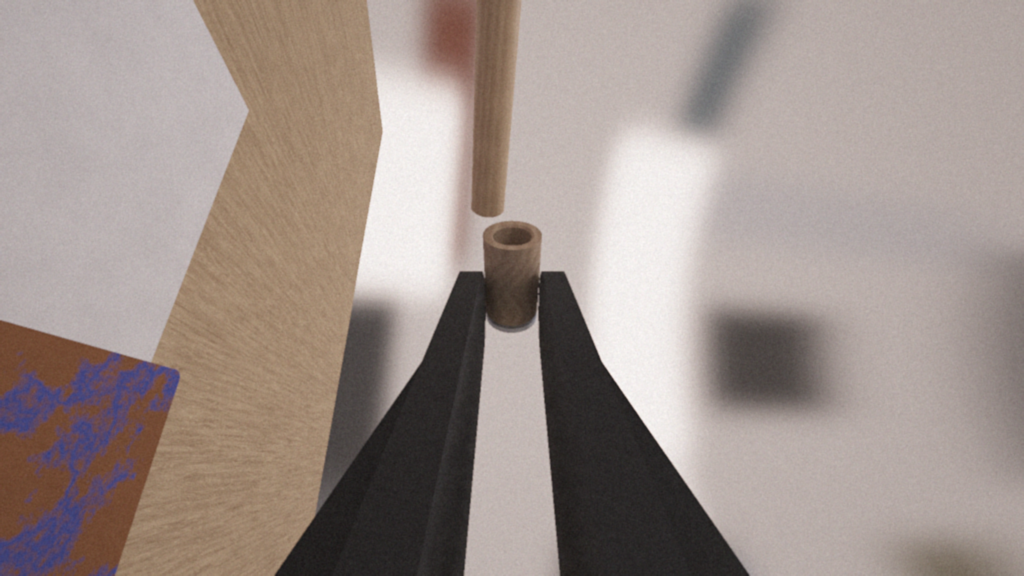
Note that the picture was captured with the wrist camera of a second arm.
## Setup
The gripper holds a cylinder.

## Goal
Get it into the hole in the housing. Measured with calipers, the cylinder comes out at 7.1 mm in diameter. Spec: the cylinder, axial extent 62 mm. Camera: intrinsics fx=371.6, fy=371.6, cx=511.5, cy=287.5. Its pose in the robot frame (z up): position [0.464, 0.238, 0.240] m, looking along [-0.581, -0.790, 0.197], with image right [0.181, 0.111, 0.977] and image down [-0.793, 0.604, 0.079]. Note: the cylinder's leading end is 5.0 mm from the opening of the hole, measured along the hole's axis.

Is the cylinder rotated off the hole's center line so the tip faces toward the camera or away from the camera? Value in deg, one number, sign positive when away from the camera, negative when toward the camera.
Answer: -0.9
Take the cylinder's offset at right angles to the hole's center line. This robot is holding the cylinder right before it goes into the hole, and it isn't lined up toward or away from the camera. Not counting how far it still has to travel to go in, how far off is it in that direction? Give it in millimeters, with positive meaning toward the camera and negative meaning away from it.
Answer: -1 mm
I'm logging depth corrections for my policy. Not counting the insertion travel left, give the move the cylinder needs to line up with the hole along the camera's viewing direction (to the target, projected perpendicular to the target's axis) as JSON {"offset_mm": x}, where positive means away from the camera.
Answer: {"offset_mm": -1}
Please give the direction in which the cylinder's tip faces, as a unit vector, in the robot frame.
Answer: [-1.00, 0.01, 0.09]
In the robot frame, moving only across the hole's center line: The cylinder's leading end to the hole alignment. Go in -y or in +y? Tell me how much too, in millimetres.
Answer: +y, 2 mm
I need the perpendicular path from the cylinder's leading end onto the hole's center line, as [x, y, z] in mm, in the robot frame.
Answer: [0.9, 1.6, 5.2]
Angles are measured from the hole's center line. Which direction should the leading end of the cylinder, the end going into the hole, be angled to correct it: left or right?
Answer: right
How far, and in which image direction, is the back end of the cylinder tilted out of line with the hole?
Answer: 4.6° to the right
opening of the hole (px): (512, 234)
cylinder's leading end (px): (487, 211)
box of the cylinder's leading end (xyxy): [473, 205, 501, 217]
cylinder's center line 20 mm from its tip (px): (493, 110)
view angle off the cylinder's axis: 65.1°
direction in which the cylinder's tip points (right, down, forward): [-0.09, 0.80, 0.59]
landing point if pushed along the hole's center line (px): (488, 232)
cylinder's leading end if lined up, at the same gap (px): (512, 213)
